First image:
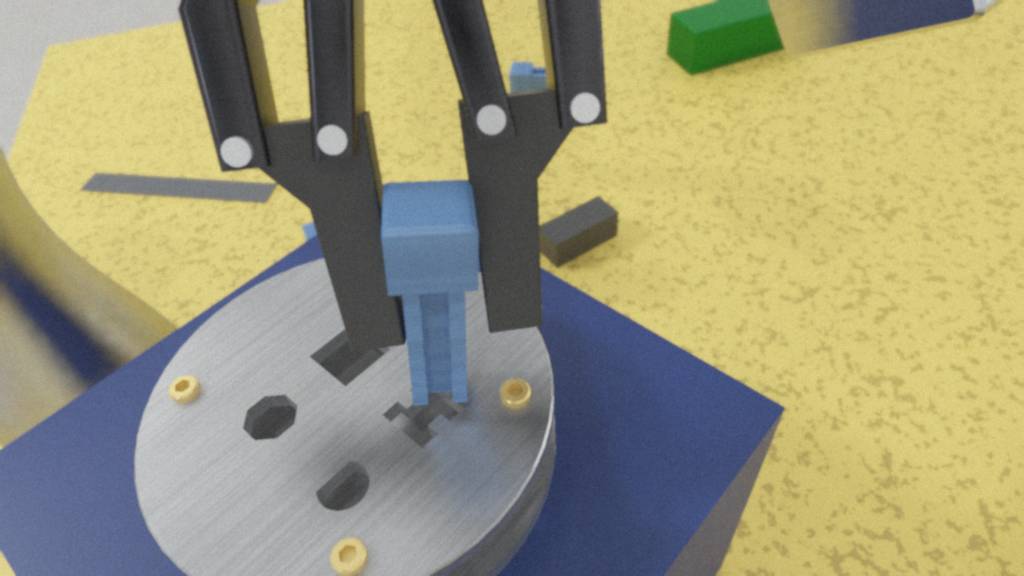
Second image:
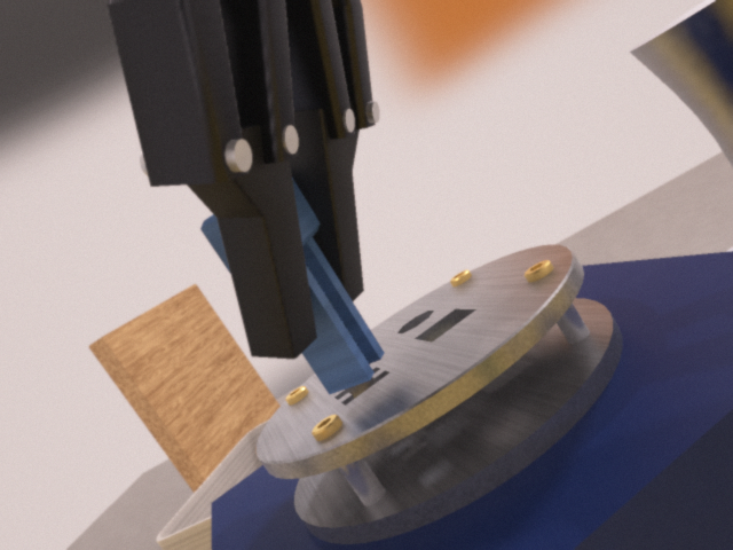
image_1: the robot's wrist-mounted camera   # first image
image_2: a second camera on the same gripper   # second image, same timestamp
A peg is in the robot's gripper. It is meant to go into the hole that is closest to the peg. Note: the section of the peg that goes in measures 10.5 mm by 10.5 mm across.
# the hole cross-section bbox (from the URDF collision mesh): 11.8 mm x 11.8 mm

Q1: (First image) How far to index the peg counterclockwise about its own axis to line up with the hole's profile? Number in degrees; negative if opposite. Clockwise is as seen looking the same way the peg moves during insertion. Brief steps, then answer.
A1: Across its tip, its midline runs from (413, 384) to (465, 381)
Matched to the hole, that would run from (419, 397) to (457, 368)
So it's rolled about 41° clockwise
=> 41
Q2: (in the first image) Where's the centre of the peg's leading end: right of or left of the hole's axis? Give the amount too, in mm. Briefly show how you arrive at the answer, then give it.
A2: Tip at (439, 383), hole at (423, 411)
Gap along the axis ≈ 3.9 mm
Pushed straight in, it lands at (442, 394)
Its miss has a component of 22.4 px right
Scale that way ≈ 4.99 px/mm
Offset = 22.4 / 4.99 = 4.5 mm
=> Right, 4.5 mm
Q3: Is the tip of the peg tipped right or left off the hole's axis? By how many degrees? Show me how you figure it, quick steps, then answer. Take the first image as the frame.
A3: Tip at (439, 383)
30 mm back along its center line: (432, 267)
If it were straight, that would be at (413, 280)
The difference has a component of 21.7 px right
At about 5.91 px/mm, that's 21.7 / 5.91 = 3.7 mm
Its top leans asin(3.7 / 30) = 7° that way, so its tip points left
=> Left, 7 degrees
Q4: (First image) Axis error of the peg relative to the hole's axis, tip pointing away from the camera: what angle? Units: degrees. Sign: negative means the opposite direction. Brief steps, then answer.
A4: Tip at (439, 383)
30 mm back along its center line: (432, 267)
If it were straight, that would be at (413, 280)
The difference has a component of 8.8 px away from the camera
At about 4.15 px/mm, that's 8.8 / 4.15 = 2.1 mm
Its top leans asin(2.1 / 30) = 4° that way, so its tip points towards the camera
=> -4
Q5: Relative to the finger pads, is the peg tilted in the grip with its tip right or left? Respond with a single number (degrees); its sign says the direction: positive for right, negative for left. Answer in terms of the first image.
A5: -6
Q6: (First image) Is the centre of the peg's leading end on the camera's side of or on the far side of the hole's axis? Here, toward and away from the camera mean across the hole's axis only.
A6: Far side
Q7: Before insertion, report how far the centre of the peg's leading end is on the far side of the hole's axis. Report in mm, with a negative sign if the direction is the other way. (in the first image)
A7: 2.8
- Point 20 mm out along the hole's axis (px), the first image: (405, 350)
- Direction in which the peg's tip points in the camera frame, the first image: [-0.03, 0.75, 0.66]
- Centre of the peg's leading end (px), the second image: (357, 373)
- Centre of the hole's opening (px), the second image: (361, 385)
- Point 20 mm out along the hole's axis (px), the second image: (311, 310)
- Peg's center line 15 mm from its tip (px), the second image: (320, 315)
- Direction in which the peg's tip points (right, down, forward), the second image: [0.50, 0.83, 0.25]
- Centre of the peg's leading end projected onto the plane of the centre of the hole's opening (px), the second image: (367, 388)
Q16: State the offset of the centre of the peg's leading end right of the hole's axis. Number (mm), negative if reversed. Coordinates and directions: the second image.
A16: 0.7
